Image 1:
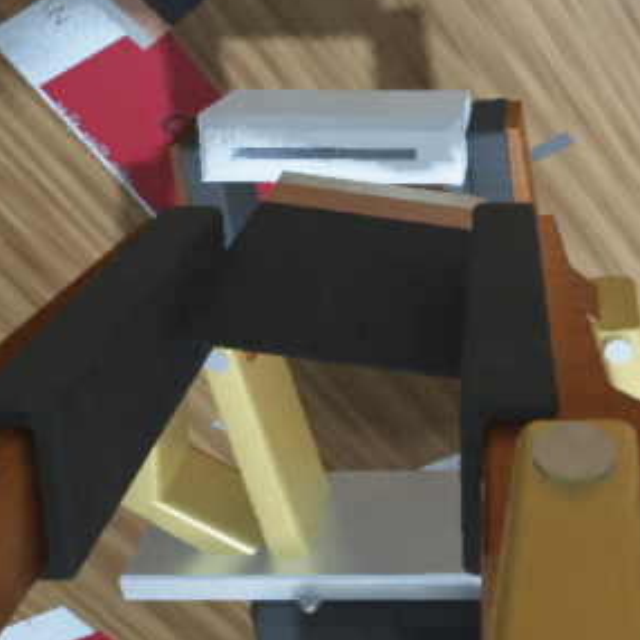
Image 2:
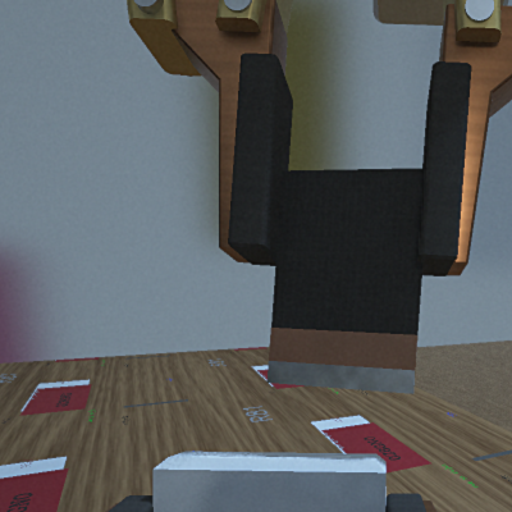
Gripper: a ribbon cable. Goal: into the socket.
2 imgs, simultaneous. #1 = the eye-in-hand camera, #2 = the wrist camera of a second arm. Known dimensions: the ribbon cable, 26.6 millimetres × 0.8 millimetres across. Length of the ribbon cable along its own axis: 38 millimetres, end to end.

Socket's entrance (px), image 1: (321, 154)
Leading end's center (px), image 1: (385, 187)
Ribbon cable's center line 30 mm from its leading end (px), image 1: (341, 306)
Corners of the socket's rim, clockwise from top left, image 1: (229, 147), (415, 149), (415, 160), (230, 158)
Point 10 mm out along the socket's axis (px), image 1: (301, 179)
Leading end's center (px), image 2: (338, 388)
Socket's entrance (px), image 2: (272, 455)
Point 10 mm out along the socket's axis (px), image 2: (272, 399)
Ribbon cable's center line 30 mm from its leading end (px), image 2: (350, 217)
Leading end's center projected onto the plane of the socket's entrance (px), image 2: (337, 456)
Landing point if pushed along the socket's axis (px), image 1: (401, 155)
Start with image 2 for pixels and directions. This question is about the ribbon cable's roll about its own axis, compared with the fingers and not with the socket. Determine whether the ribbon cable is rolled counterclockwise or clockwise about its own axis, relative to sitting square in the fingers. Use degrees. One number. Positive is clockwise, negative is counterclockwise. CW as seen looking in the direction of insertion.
9
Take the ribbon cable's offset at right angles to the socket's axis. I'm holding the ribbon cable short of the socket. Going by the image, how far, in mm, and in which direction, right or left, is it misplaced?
12 mm, right
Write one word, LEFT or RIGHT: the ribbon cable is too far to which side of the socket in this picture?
RIGHT
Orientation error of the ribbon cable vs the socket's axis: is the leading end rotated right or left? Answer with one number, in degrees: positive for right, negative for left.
-4
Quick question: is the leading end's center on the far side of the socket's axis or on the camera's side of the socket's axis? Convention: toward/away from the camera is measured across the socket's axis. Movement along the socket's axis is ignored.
Camera's side
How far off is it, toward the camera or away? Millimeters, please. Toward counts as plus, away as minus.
+2 mm
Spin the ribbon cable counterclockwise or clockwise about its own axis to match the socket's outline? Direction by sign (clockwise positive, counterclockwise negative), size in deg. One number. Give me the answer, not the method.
-9
